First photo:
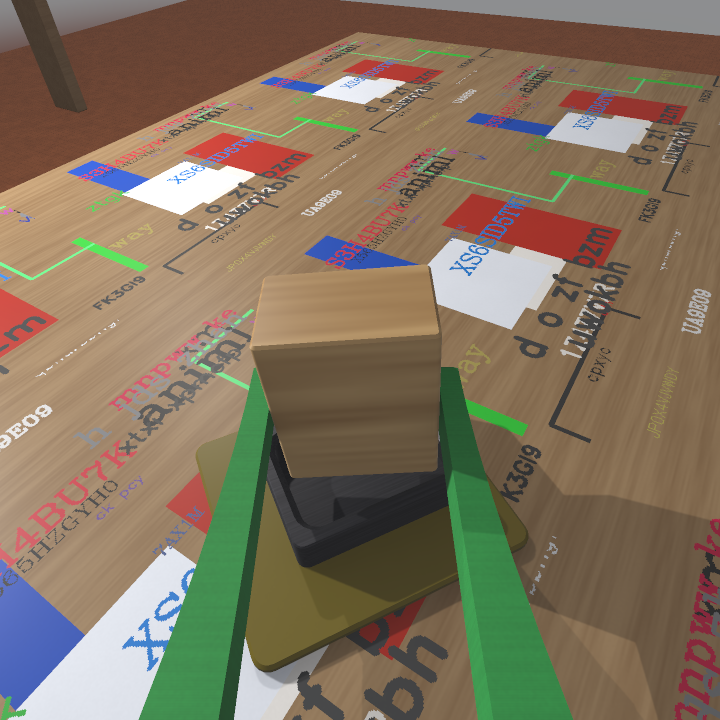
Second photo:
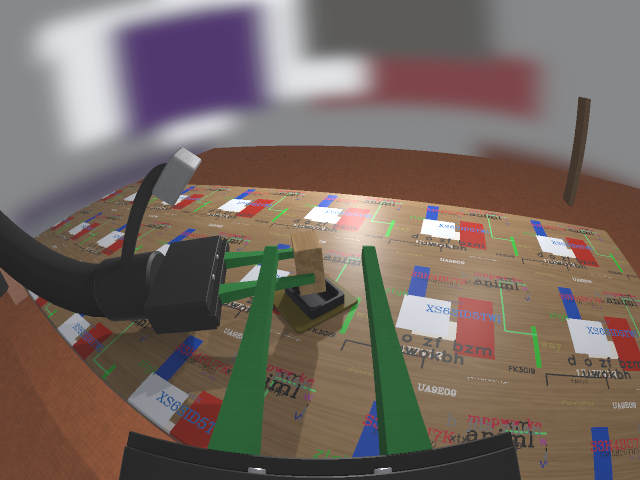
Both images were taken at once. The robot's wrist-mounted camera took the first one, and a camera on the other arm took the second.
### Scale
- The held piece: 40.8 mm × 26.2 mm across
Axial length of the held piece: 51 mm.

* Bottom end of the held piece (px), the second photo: (310, 282)
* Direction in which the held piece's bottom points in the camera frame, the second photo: [0.09, 0.89, 0.46]
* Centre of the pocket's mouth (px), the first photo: (361, 451)

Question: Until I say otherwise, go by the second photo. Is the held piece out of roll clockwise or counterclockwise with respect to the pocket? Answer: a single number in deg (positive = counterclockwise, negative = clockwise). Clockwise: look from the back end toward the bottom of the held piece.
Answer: -24

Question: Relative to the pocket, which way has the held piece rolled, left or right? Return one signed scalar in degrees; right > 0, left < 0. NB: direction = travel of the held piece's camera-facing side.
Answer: -24

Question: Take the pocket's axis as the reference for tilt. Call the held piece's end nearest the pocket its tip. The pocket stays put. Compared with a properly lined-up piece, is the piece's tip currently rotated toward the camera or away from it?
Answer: The tip is rotated 3° toward the camera.

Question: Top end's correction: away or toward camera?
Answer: toward
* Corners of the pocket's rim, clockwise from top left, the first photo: (269, 439), (405, 388), (458, 464), (307, 528)
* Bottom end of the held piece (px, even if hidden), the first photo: (362, 437)
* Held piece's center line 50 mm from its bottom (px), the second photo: (305, 240)
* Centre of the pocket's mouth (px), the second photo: (312, 288)

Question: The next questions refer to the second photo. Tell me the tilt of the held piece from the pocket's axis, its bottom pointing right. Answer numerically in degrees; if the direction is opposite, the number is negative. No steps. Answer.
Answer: +1
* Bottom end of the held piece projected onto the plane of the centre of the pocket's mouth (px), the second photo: (311, 289)
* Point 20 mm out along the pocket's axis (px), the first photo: (359, 409)
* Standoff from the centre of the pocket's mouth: 9.0 mm
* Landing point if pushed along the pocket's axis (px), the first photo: (363, 455)
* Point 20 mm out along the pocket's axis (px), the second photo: (311, 273)
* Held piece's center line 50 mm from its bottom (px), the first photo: (345, 305)
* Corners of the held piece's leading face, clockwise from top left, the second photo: (297, 274), (319, 270), (325, 291), (301, 295)

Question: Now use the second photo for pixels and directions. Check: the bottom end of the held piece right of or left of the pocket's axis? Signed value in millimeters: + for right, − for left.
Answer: -1.5

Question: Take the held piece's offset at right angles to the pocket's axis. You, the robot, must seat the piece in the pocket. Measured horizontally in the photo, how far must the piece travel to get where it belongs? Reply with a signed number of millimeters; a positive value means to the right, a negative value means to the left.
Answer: +1.5 mm
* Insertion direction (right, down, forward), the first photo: [0.04, 0.72, 0.70]
